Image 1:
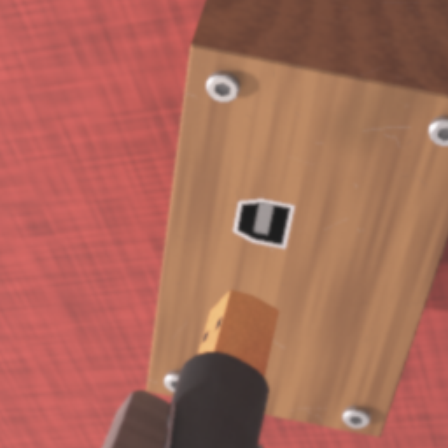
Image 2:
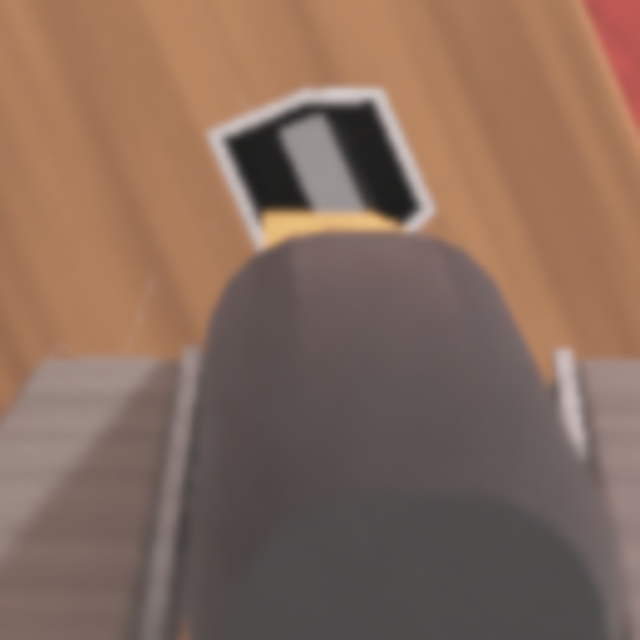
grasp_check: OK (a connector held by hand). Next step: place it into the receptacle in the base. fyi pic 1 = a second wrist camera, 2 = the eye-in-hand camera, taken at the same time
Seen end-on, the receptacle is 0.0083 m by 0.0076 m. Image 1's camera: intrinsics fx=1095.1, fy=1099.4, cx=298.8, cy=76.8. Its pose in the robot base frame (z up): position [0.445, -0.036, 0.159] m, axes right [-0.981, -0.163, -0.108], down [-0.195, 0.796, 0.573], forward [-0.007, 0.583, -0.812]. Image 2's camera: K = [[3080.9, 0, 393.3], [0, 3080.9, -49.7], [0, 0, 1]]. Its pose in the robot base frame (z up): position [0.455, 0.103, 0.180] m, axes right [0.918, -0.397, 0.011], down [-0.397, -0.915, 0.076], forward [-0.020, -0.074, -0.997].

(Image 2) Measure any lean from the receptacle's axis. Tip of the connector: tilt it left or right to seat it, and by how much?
Right by 2°
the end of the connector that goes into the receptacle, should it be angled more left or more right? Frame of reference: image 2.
right
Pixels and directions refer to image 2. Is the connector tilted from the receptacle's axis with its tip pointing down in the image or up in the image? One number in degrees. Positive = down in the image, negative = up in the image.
+1
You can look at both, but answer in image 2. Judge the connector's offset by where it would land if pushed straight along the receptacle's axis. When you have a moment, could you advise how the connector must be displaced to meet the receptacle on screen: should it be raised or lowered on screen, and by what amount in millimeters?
Raised, 2.0 mm
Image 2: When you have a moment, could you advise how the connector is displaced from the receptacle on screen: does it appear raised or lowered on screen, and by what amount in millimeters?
Lowered, 2.0 mm
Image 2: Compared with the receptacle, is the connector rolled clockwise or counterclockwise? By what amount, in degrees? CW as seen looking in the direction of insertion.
Clockwise, 24 degrees
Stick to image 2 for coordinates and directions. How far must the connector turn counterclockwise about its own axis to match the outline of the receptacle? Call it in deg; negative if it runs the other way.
+24
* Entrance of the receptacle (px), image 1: (262, 222)
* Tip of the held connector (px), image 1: (242, 311)
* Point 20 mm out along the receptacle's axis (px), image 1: (243, 318)
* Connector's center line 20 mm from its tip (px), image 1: (212, 430)
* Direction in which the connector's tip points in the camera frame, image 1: [0.15, -0.57, 0.81]
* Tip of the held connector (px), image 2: (350, 308)
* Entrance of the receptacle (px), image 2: (326, 184)
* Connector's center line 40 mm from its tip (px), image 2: (395, 547)
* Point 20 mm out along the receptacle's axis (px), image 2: (321, 257)
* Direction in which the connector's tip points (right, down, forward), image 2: [-0.05, -0.06, 1.00]
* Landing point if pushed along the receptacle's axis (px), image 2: (352, 225)
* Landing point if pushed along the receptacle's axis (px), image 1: (263, 210)
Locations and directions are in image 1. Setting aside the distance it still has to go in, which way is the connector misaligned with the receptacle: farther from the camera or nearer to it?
Nearer
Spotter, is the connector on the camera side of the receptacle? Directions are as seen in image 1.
Yes
